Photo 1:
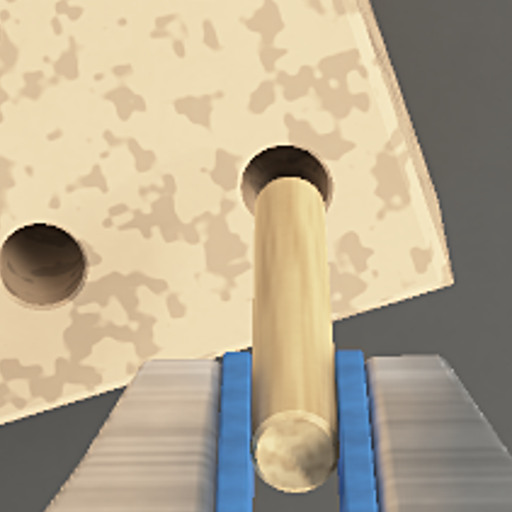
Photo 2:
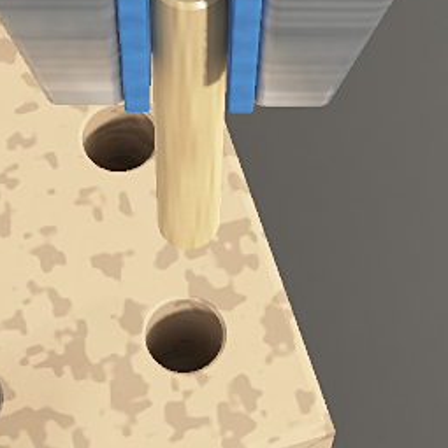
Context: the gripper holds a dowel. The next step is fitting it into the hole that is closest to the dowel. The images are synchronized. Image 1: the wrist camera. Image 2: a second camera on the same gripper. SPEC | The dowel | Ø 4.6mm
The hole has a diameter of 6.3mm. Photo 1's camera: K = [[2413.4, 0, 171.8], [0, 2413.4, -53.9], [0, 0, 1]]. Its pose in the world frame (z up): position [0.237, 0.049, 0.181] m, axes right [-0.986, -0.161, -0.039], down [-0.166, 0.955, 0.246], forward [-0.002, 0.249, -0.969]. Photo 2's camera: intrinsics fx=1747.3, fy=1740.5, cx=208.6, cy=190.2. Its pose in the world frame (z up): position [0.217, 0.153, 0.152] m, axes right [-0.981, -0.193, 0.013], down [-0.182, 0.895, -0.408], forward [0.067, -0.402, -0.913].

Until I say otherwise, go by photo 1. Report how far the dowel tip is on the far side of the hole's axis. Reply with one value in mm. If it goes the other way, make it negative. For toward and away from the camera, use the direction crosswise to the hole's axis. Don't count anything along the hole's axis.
-3.8
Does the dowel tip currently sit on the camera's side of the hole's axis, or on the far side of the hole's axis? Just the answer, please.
camera's side
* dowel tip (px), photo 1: [289, 208]
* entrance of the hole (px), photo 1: [284, 188]
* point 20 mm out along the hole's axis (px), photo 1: [286, 296]
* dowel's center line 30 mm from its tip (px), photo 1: [294, 406]
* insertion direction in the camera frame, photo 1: [0.04, -0.25, 0.97]
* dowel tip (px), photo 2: [188, 222]
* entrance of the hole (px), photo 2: [184, 334]
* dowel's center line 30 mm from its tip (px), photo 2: [189, 22]
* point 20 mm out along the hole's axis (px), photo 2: [183, 240]
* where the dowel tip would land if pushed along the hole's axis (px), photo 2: [188, 290]
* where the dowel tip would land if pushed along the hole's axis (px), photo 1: [288, 137]
